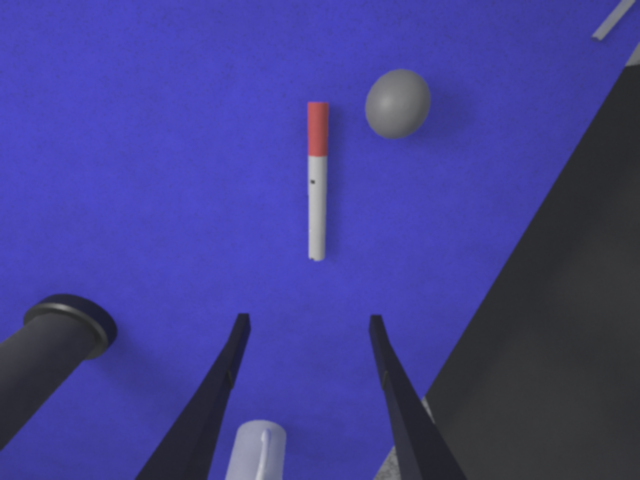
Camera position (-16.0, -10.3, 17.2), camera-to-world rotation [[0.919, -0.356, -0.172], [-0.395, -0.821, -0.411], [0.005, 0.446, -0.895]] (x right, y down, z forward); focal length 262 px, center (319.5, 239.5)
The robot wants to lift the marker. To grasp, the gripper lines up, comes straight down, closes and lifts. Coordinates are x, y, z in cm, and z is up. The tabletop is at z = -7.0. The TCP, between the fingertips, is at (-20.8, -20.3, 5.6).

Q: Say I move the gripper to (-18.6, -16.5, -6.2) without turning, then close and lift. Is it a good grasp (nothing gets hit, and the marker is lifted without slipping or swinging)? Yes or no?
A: Yes
